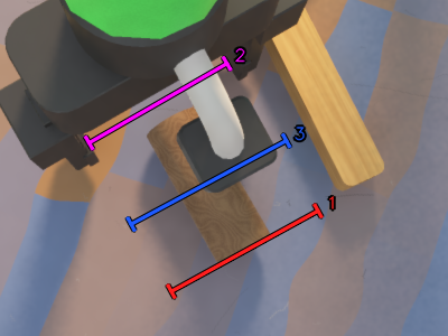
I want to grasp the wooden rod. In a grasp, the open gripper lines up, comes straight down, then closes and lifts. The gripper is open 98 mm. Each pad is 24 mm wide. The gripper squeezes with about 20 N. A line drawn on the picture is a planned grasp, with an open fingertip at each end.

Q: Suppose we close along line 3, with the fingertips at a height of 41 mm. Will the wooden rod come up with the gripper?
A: No
